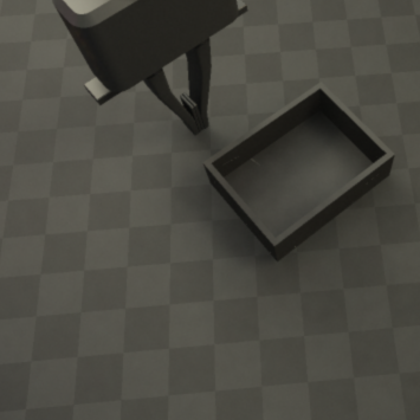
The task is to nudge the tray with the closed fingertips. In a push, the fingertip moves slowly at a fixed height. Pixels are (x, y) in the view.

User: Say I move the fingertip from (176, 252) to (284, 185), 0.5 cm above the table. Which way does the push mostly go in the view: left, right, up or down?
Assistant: right

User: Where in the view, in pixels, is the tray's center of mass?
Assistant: (299, 172)

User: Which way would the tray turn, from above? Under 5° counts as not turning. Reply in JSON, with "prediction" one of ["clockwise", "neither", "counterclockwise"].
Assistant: {"prediction": "neither"}
